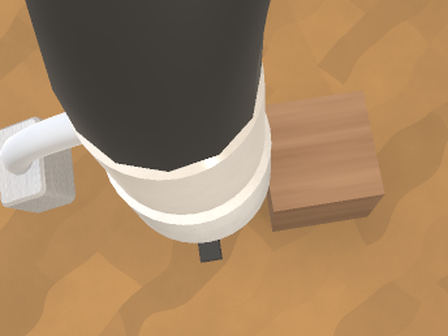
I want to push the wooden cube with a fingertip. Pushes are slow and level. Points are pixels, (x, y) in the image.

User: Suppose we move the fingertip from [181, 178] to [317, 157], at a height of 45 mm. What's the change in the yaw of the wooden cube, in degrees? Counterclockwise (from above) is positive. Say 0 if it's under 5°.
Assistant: 0
